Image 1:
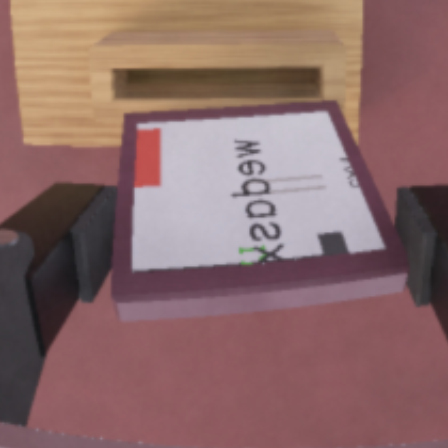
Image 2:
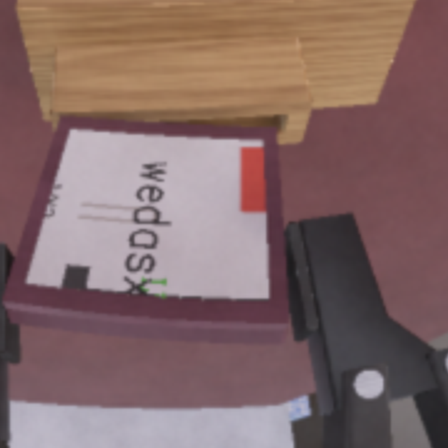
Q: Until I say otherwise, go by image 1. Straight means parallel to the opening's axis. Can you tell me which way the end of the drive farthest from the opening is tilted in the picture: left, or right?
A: Right

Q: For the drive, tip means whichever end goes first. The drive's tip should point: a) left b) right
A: b

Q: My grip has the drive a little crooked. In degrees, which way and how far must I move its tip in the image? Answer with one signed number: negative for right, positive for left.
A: -10.8°

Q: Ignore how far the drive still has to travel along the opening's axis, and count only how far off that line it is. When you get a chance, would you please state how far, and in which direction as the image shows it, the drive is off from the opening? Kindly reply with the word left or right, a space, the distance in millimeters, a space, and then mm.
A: right 4.5 mm

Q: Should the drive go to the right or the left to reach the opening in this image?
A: The left

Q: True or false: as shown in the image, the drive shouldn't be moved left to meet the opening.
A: False

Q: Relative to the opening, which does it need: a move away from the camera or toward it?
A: toward

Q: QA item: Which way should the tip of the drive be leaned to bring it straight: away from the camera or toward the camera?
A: The tip should be leaned 14.7° away from the camera.

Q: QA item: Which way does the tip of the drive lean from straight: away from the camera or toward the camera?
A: The tip leans 14.7° toward the camera.

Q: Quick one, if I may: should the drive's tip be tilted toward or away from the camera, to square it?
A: Away

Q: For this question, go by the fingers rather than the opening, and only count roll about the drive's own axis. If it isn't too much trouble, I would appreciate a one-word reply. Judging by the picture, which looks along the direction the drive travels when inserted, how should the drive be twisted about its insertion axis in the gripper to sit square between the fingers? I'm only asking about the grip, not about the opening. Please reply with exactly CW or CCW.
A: CCW
